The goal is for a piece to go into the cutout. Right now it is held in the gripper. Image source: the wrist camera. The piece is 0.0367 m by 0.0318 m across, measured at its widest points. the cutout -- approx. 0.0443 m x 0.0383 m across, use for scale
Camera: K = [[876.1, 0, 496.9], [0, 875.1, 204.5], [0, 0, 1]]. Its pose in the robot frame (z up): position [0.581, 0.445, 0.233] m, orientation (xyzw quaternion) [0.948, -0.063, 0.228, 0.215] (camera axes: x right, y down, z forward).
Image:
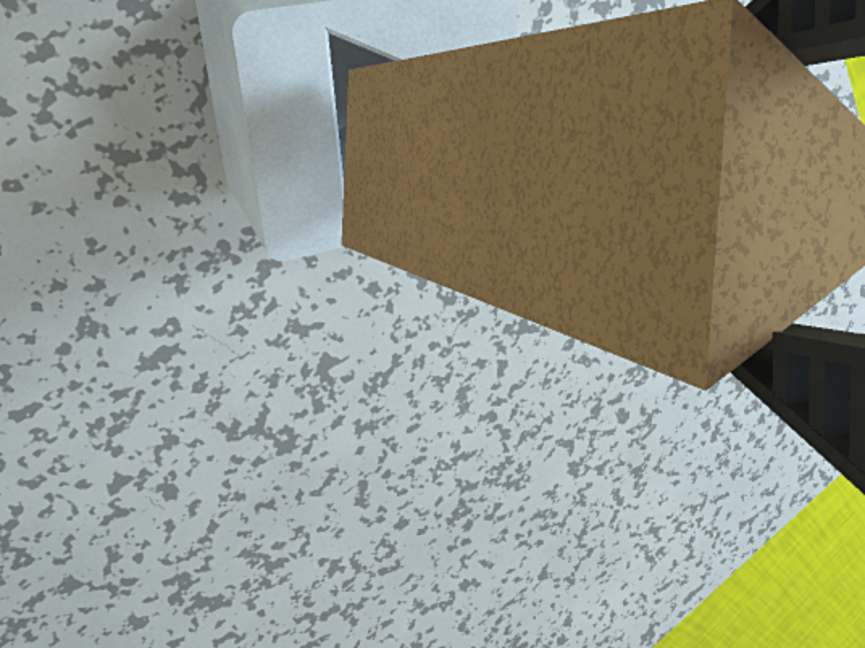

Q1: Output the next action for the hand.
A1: Swing the piece's back end 18 degrees down in the image, pivoting on its leading end. Turn it 14 degrees counterclockwise, as seen from its back end. Move the piece 6.1 mm right and 3.2 mm up in the image. Then guide it straight in.
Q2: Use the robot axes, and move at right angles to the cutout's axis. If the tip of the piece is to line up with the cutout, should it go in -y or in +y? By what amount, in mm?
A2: 3.0 mm +y
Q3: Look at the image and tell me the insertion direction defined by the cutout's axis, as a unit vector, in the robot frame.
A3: [0.00, 0.00, -1.00]
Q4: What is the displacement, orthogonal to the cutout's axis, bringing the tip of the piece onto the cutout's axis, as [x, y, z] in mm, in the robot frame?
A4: [6.2, 3.0, 0.0]
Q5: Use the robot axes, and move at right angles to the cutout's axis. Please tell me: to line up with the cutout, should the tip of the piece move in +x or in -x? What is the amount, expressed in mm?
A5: 6.2 mm +x
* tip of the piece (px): (392, 160)
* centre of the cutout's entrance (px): (393, 120)
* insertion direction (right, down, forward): [-0.46, -0.38, 0.80]
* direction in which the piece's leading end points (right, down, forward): [-0.46, -0.08, 0.89]
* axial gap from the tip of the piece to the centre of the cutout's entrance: 15.2 mm
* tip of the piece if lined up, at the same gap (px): (418, 142)
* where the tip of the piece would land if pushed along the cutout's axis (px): (368, 138)
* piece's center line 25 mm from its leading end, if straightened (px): (440, 204)
